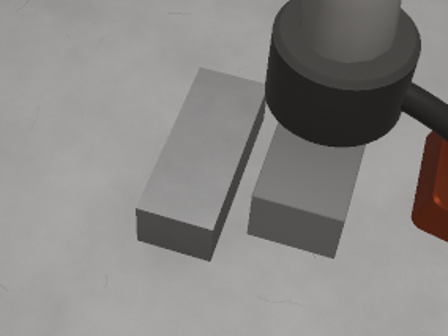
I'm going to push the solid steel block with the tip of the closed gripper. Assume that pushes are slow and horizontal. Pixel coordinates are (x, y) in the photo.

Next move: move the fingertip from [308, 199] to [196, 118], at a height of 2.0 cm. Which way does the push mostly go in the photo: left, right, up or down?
left

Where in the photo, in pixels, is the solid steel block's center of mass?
[204, 159]

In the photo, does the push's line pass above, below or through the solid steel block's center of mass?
Above it

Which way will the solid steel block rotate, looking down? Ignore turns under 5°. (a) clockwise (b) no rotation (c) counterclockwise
c
